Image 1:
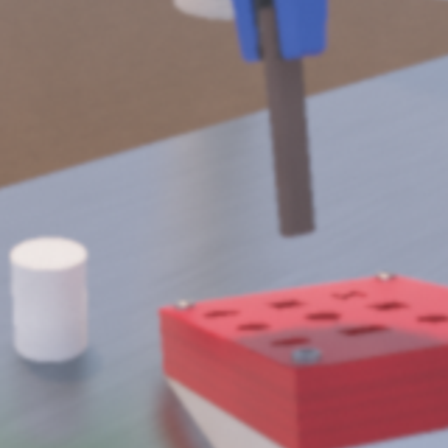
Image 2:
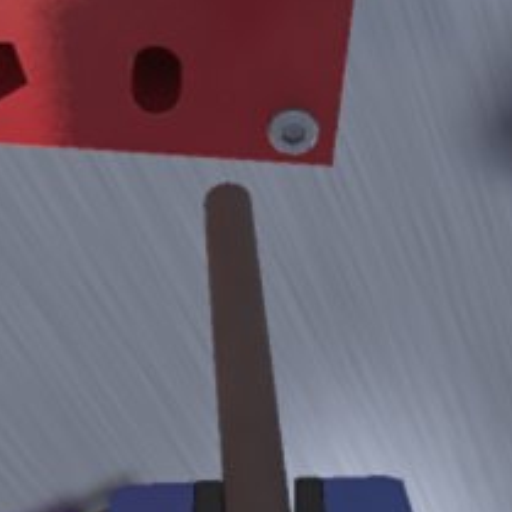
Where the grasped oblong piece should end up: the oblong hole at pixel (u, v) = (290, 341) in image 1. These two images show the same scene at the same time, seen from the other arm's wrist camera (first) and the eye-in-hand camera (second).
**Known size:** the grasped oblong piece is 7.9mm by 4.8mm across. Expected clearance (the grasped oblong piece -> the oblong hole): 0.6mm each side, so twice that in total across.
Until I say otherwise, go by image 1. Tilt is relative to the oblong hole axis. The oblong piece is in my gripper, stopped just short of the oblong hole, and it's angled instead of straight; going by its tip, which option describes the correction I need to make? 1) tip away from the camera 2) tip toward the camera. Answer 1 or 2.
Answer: 2
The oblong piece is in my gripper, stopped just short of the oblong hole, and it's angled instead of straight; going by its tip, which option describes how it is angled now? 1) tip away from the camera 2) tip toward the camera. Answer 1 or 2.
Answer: 1
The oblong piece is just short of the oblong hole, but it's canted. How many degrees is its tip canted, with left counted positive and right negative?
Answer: -2°
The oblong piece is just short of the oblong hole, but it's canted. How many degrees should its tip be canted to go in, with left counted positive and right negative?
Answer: +2°
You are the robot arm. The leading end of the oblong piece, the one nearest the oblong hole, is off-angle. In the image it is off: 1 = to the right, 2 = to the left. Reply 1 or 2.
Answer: 1
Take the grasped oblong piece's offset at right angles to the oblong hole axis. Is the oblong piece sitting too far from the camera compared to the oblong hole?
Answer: No
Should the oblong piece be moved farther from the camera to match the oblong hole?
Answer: Yes
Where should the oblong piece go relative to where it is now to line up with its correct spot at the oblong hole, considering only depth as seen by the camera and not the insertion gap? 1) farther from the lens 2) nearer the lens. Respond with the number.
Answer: 1
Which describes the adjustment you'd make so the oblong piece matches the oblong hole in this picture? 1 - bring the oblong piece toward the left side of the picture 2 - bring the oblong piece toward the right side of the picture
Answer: 1
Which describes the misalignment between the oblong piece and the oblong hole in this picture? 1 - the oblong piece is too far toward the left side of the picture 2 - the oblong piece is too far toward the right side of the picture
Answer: 2
